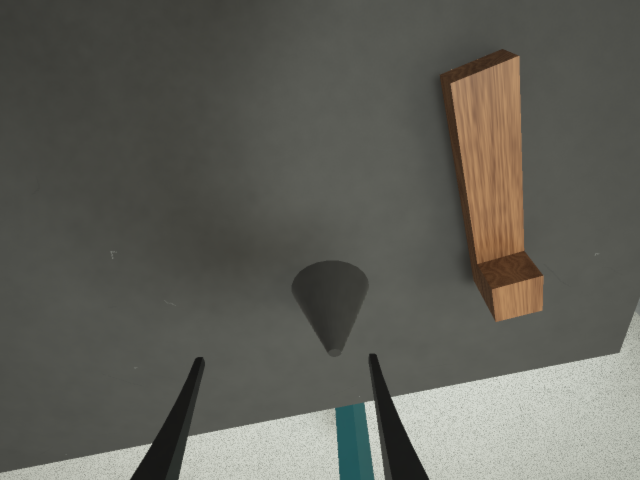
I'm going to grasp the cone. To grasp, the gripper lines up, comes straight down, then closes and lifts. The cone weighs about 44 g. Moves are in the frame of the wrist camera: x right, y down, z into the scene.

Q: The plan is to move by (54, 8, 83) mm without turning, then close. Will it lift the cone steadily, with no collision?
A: No.

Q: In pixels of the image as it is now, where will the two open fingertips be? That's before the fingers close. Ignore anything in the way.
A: (333, 326) and (434, 324)
